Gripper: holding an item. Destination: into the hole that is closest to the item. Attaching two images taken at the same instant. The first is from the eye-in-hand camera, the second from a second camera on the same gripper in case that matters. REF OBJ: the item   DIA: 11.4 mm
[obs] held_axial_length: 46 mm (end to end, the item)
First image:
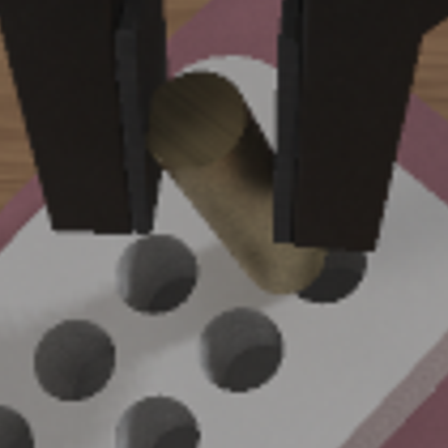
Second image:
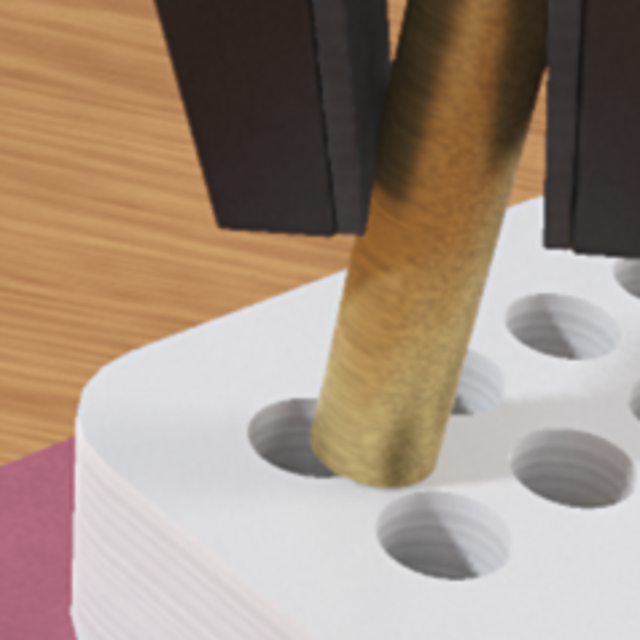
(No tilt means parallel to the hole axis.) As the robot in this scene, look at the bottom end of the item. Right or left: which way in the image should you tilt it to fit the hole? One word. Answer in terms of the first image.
left
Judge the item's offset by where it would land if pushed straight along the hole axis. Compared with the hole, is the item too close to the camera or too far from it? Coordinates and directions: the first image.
Too far
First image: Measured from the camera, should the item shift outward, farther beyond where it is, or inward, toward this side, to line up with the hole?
Inward
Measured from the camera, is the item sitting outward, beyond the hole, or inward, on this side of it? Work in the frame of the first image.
Outward
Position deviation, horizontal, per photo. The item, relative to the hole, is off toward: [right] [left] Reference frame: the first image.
Left
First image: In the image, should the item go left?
No
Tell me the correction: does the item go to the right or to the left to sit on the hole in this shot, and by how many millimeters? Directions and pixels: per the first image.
To the right, 4.6 millimeters
